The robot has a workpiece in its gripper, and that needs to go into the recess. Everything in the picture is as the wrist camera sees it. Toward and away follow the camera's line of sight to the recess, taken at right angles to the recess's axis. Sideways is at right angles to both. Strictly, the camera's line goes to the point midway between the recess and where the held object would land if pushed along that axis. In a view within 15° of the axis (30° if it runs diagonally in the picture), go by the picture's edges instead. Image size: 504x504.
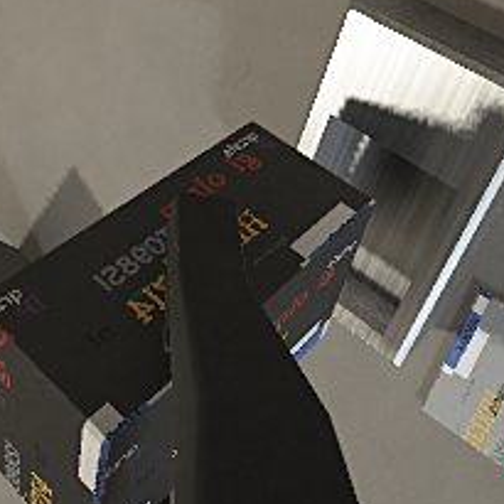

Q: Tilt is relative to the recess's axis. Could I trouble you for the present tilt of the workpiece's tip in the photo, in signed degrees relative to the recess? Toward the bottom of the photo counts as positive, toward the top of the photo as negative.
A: -3°
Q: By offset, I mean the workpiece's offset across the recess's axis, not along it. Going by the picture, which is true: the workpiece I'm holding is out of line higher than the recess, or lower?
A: higher
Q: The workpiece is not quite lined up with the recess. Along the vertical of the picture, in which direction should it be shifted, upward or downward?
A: Downward
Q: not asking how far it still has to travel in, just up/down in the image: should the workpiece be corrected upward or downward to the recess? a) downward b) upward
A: a
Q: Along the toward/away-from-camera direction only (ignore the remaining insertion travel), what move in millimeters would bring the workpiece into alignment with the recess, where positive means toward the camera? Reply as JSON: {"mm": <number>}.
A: {"mm": 2}
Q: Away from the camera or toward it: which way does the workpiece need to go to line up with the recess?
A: toward
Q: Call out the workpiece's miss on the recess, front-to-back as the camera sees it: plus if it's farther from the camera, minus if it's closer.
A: +2 mm
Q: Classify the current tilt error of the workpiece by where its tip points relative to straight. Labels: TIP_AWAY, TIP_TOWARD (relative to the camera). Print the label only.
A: TIP_TOWARD
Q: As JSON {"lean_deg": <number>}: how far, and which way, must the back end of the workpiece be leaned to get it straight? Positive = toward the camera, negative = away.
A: {"lean_deg": 9}
